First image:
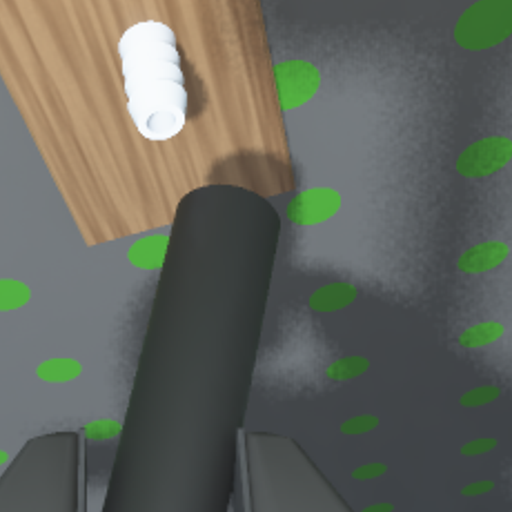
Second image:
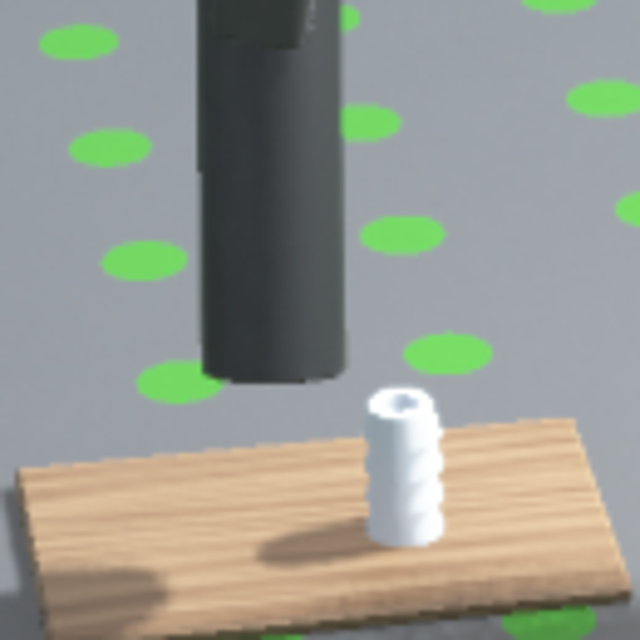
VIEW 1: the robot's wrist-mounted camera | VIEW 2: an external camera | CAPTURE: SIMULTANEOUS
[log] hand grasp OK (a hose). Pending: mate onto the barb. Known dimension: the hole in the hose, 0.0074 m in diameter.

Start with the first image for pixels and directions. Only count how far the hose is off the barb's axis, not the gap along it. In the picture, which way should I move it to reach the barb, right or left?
left

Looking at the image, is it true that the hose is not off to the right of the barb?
No

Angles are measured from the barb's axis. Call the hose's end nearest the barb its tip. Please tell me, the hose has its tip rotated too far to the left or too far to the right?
Too far to the right.

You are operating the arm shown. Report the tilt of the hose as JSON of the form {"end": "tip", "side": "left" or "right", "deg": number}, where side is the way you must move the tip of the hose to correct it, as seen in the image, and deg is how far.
{"end": "tip", "side": "left", "deg": 18.7}

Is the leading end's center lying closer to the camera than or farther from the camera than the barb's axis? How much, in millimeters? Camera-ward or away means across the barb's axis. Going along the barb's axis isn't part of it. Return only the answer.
Farther, 11.3 mm

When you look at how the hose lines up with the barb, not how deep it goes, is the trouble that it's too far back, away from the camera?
Yes
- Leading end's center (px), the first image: [228, 219]
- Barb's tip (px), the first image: [161, 122]
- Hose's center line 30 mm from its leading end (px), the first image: [181, 435]
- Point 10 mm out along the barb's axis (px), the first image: [172, 188]
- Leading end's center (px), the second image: [273, 373]
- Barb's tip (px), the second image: [400, 403]
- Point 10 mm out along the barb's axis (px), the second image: [397, 303]
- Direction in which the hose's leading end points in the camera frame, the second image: [0.01, 1.00, 0.08]
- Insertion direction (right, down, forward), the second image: [0.03, 0.92, 0.39]
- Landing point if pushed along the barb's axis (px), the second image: [276, 440]
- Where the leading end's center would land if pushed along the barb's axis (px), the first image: [219, 177]

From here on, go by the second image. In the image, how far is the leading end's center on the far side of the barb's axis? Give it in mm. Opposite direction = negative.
-6.0

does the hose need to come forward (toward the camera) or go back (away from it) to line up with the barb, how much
back, 6.0 mm
